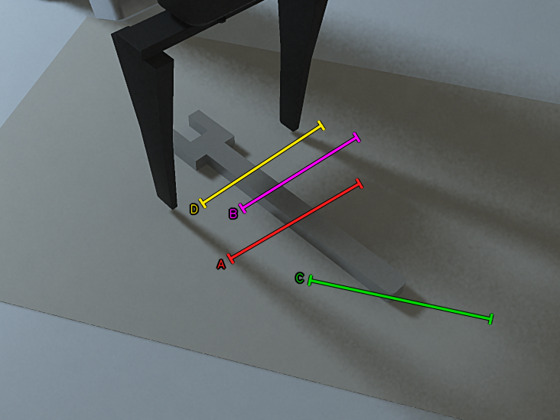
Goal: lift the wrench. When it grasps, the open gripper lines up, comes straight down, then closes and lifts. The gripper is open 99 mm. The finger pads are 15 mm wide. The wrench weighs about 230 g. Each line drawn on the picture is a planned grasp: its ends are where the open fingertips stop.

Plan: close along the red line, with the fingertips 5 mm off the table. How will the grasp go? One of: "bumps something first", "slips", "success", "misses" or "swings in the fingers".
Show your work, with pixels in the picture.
Open fingertips: (230, 258) and (359, 183)
Way in: clear.
The fingers overlap it by 5 mm from their tips.
Width at the pads: 16 mm
Once gripped, the pads press on it head-on.
Weight: about 230 g
Center of mass: (268, 193), 27 mm horizontally from the middle of where it's gripped
The pads can hold that.
Answer: success
